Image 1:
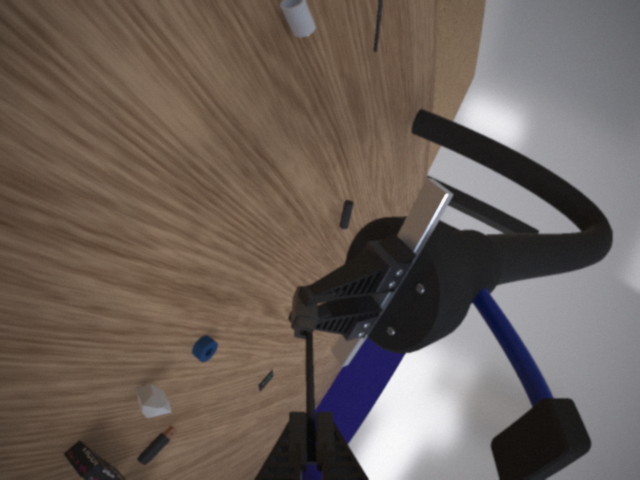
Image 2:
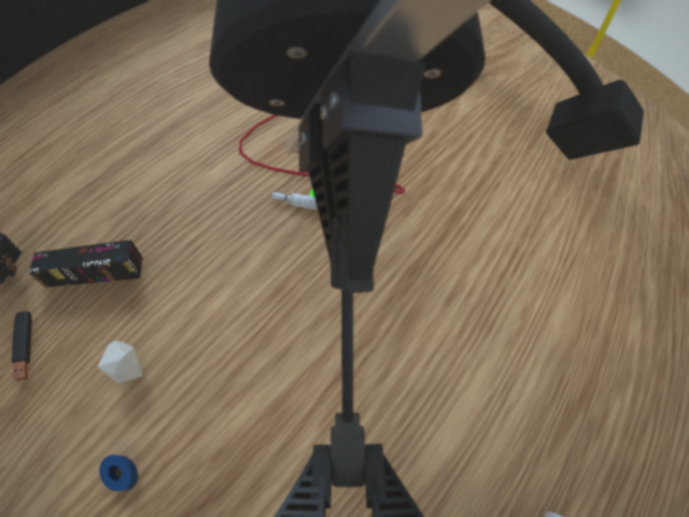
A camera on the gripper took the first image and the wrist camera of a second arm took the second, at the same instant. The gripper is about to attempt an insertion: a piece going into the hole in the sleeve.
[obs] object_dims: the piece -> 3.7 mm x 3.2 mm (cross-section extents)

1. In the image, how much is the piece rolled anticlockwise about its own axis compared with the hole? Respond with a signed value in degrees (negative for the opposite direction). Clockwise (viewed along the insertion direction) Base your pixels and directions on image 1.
+18

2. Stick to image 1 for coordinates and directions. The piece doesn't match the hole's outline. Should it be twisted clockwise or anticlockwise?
clockwise

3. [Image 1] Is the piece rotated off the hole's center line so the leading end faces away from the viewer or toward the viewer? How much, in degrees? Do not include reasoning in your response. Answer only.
0°

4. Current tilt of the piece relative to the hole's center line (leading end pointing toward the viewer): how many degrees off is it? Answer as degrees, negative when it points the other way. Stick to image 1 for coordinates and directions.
0

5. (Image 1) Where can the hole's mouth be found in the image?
(303, 333)

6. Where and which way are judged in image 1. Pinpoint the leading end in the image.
(309, 334)

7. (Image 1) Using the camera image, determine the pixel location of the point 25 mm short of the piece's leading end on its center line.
(310, 382)

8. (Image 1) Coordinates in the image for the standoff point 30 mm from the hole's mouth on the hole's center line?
(303, 392)

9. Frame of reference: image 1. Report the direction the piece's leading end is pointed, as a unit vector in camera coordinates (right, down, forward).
[-0.04, -0.55, 0.83]

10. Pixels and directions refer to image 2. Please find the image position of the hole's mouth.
(347, 417)

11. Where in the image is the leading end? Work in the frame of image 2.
(347, 420)

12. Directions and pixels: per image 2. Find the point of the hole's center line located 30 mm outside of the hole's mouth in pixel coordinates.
(345, 324)

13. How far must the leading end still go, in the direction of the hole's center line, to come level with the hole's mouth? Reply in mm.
0.2 mm

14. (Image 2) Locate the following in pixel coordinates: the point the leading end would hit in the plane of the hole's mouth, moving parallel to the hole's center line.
(347, 420)

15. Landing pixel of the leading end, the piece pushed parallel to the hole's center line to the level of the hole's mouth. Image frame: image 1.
(309, 334)
